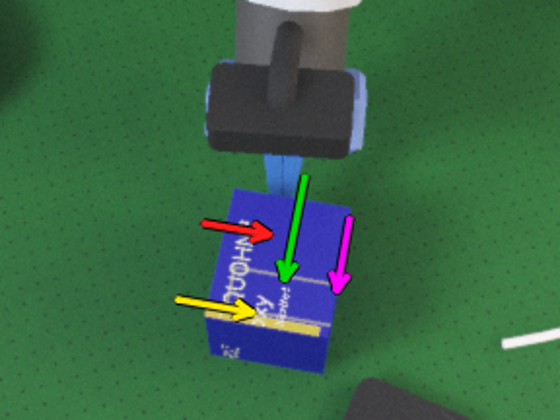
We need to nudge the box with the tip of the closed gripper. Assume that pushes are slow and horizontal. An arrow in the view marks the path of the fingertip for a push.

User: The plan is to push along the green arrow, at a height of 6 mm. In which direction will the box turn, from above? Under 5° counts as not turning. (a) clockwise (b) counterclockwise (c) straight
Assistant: c
